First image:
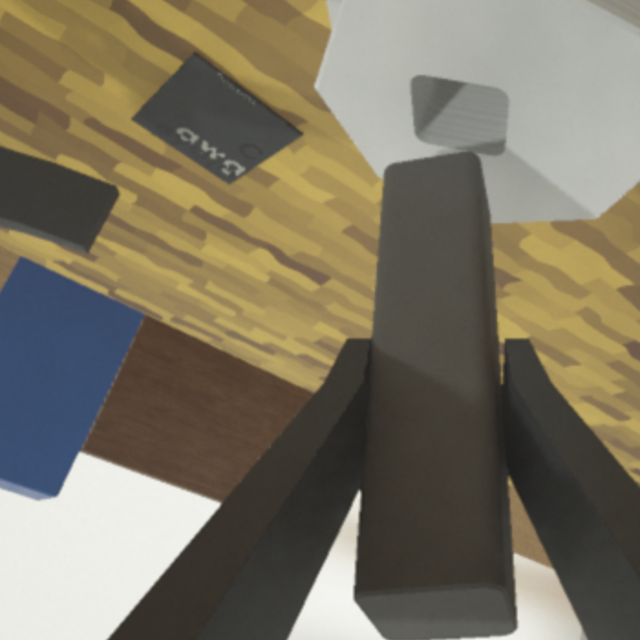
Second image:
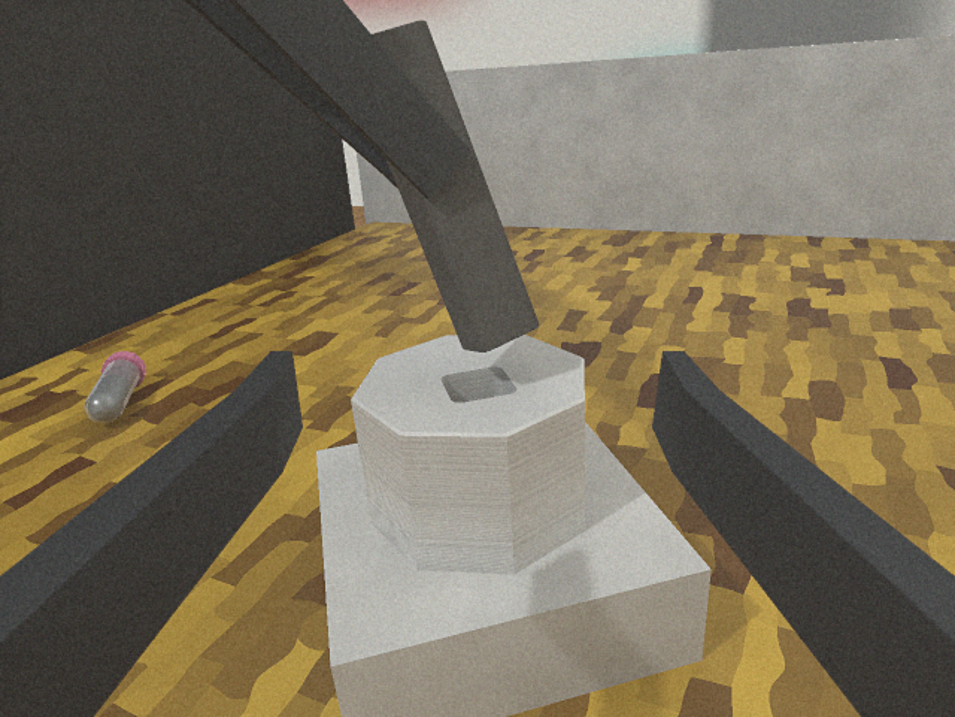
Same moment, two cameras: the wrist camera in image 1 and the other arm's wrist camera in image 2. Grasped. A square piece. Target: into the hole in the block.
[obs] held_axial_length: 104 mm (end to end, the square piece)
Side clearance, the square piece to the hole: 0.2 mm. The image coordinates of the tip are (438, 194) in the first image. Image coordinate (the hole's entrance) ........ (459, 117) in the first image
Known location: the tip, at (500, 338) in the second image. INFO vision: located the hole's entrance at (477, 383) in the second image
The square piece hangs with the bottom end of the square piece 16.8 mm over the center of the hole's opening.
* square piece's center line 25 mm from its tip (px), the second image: (475, 272)
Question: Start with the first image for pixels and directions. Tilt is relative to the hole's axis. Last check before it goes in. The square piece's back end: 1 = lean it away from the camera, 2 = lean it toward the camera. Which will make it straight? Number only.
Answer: 1
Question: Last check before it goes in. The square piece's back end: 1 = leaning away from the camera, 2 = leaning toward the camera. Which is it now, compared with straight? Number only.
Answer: 2
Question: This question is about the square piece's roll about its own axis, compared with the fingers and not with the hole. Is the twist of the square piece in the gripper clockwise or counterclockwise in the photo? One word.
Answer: counterclockwise
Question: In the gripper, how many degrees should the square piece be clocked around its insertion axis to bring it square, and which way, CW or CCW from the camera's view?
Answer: 11° CW
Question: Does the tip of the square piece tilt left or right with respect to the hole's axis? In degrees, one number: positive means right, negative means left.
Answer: -11
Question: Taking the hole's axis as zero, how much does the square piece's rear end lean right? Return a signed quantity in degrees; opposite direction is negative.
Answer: 11
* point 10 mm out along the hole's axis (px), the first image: (449, 149)
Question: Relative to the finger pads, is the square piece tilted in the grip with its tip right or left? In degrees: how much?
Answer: 0°
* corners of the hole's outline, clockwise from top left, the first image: (408, 72), (510, 89), (504, 158), (415, 141)
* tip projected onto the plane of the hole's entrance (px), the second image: (503, 380)
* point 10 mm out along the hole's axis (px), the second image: (476, 358)
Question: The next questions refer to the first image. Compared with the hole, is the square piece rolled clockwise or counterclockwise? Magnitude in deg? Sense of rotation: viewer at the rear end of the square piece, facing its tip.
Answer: 11° counterclockwise
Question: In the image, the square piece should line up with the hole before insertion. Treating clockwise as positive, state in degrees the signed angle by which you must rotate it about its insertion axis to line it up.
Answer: +11°
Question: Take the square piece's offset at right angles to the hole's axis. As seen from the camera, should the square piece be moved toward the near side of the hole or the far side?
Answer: near
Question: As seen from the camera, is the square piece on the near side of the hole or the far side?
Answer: far
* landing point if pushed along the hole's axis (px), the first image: (455, 141)
